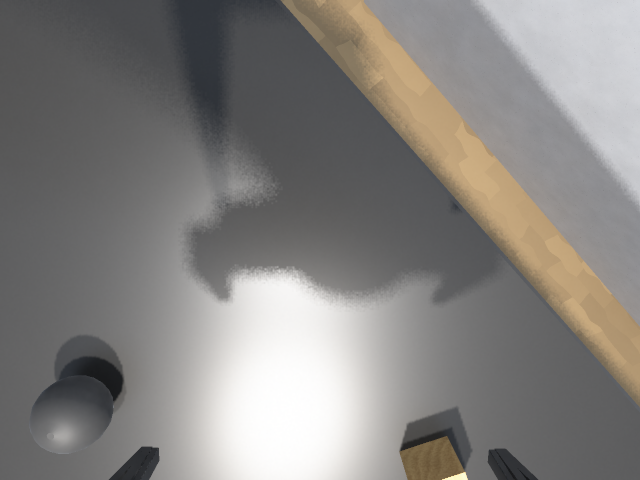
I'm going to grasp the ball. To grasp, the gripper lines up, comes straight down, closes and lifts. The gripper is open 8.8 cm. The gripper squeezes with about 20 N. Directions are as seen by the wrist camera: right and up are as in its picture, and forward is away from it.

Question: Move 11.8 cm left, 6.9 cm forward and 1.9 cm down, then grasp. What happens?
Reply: It's held firmly, and lifts cleanly.

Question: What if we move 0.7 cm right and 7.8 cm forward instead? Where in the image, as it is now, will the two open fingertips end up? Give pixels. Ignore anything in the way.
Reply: (241, 364) and (433, 366)
